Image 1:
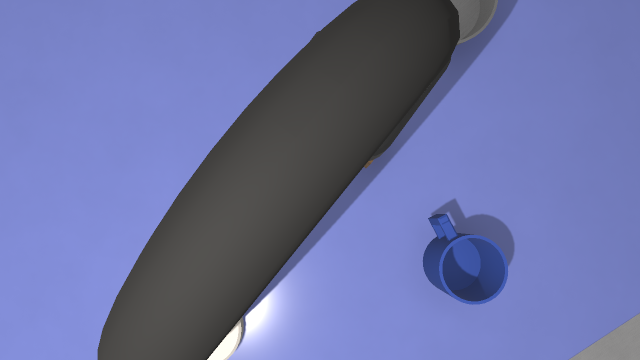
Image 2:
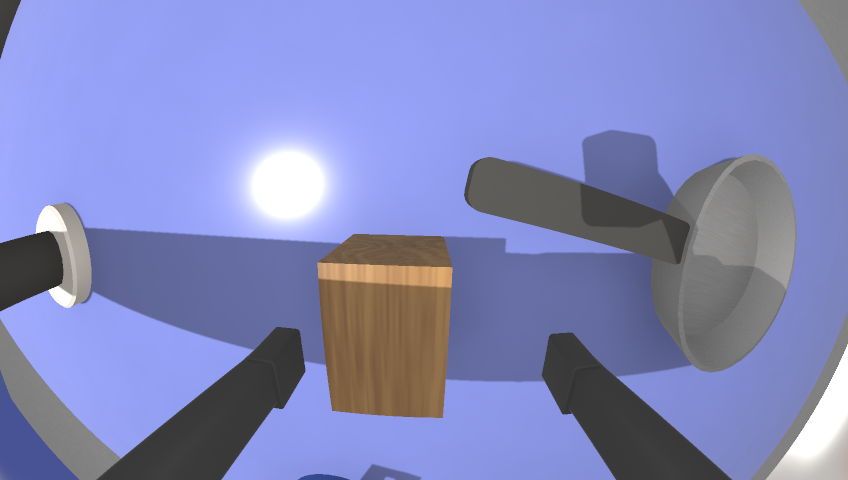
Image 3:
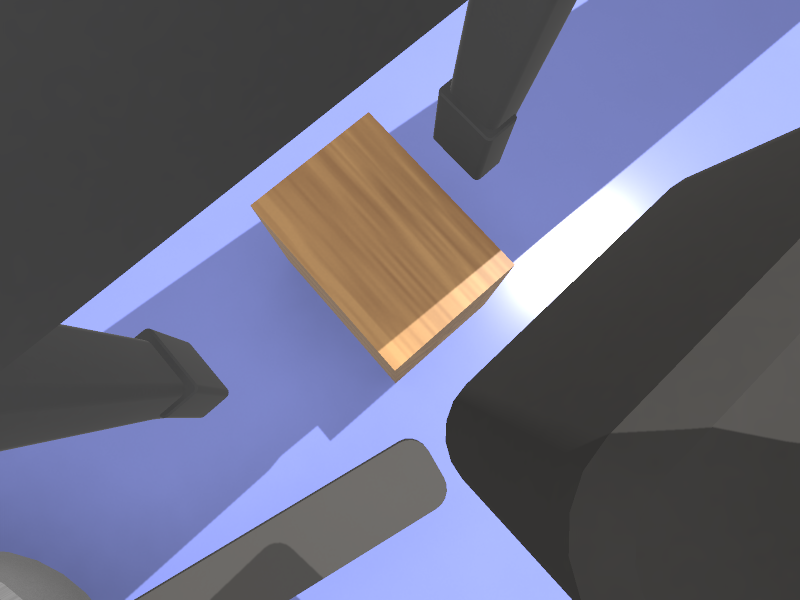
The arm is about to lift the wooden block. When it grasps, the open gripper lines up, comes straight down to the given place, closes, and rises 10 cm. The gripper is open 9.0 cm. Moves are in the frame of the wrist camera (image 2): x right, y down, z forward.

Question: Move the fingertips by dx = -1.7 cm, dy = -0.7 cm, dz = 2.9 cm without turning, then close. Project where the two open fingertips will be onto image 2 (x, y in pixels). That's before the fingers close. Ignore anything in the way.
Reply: (290, 314) and (487, 321)

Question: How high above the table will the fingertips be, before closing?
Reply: 2.7 cm

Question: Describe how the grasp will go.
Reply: It's held firmly, and lifts cleanly.
